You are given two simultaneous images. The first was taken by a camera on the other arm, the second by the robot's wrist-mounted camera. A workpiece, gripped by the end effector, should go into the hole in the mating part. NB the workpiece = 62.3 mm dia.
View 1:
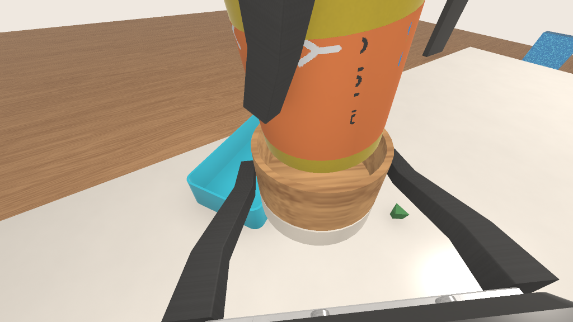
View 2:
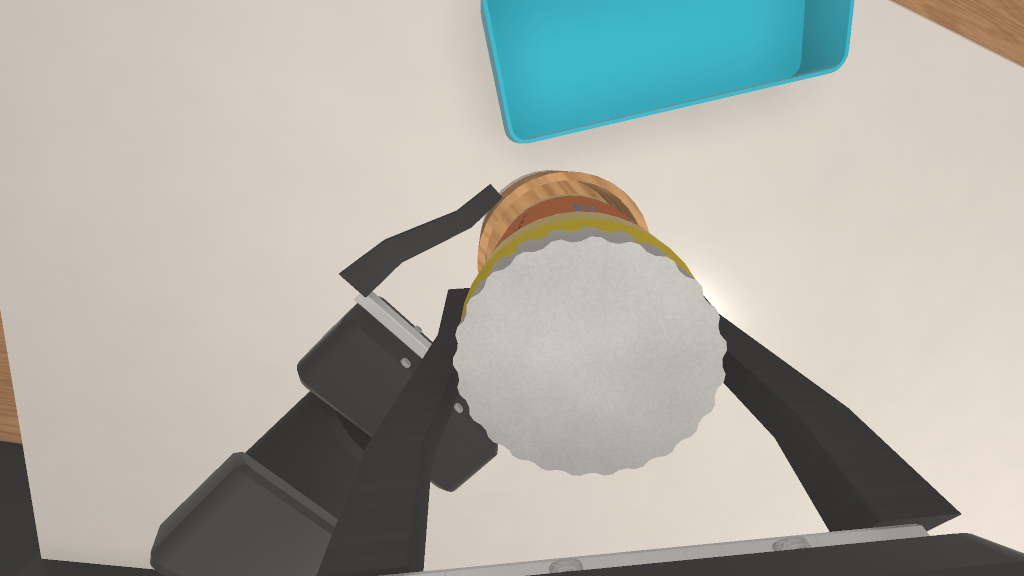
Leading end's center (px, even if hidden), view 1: (320, 128)
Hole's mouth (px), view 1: (319, 137)
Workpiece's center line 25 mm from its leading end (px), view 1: (320, 89)
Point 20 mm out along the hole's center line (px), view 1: (322, 106)
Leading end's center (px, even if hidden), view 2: (567, 266)
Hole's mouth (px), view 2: (565, 263)
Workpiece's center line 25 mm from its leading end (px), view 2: (570, 284)
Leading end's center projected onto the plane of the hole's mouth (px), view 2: (565, 263)
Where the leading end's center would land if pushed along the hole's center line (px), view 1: (319, 137)
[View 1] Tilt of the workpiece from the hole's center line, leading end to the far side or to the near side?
Far side
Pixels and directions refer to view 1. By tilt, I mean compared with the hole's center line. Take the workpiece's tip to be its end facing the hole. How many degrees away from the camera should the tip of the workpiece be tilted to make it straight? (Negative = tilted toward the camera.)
-8°
